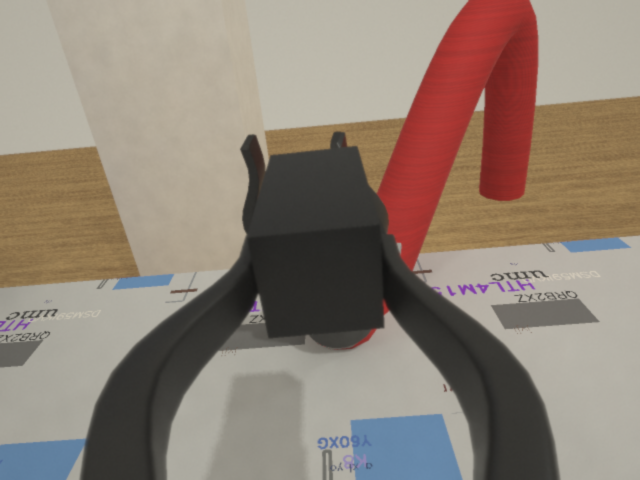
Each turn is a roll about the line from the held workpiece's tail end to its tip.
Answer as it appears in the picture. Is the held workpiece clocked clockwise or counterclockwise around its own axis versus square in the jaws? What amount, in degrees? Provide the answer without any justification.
Counterclockwise, 6 deg

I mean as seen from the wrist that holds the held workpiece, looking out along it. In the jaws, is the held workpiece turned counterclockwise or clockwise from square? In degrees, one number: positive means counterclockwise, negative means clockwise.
6
